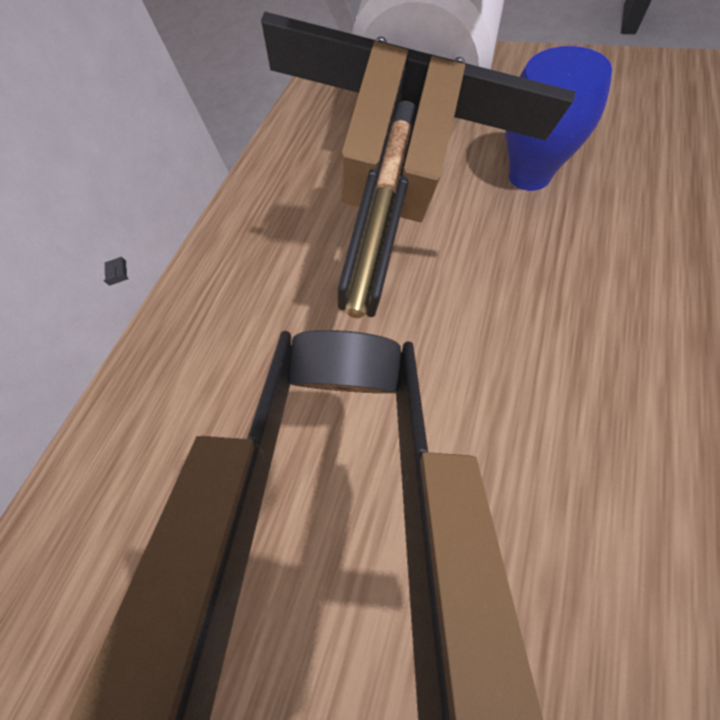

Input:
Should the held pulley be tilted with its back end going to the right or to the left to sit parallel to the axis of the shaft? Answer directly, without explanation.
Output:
Left
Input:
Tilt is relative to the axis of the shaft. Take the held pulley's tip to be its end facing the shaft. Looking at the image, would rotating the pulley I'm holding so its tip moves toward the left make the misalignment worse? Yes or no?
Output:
Yes
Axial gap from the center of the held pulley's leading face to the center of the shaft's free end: 9.9 mm
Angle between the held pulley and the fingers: 40.7°
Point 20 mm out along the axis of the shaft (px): (341,365)
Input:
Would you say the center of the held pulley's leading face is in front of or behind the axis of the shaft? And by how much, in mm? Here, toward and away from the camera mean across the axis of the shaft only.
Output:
Behind, 3.6 mm
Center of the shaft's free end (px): (354,315)
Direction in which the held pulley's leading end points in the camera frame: [0.08, -0.99, 0.14]
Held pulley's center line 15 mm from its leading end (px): (343,380)
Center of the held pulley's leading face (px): (347,342)
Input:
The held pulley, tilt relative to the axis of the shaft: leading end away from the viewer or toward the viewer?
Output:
Toward
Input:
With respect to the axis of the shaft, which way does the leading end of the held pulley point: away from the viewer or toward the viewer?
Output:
Toward
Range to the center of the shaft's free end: 13.9 cm
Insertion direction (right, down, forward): [0.23, -0.95, 0.21]
